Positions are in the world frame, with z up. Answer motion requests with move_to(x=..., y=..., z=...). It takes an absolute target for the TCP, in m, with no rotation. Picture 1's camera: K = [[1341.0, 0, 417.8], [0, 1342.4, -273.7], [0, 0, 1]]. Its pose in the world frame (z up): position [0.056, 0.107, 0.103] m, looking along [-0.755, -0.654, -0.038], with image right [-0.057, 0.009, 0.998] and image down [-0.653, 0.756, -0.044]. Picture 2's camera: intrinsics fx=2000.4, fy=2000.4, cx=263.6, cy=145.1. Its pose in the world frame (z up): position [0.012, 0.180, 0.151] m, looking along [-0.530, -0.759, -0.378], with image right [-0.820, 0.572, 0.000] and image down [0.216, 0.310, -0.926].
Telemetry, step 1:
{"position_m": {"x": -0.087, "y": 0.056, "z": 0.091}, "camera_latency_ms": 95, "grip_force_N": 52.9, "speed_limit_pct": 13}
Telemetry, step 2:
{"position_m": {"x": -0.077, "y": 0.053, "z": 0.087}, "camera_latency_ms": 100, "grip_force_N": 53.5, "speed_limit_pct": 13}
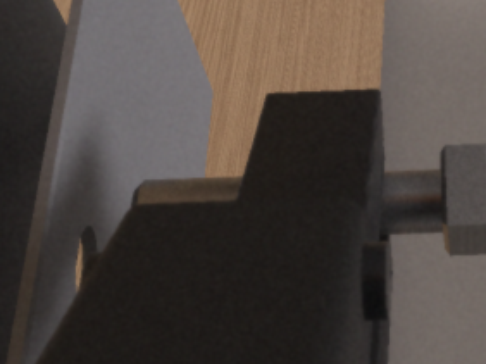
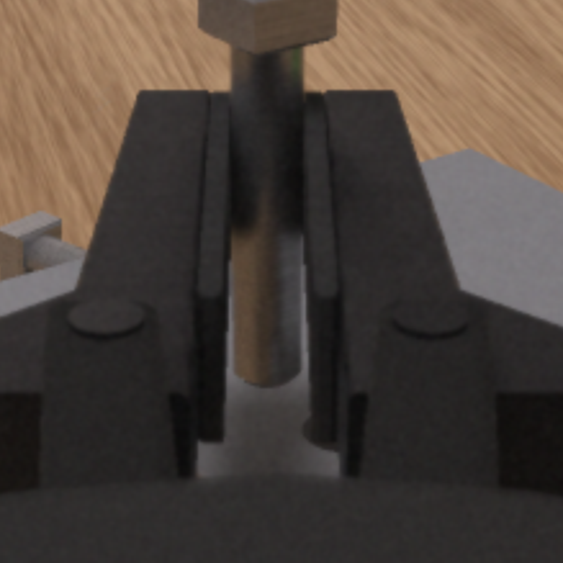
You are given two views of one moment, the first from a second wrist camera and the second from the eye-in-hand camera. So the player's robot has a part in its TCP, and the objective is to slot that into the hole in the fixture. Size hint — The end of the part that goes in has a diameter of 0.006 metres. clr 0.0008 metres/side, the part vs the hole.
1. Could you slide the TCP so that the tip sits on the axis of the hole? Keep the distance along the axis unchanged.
move_to(x=-0.083, y=0.056, z=0.087)
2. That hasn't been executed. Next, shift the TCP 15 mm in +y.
move_to(x=-0.077, y=0.068, z=0.087)
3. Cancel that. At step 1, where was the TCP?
{"x": -0.087, "y": 0.056, "z": 0.091}
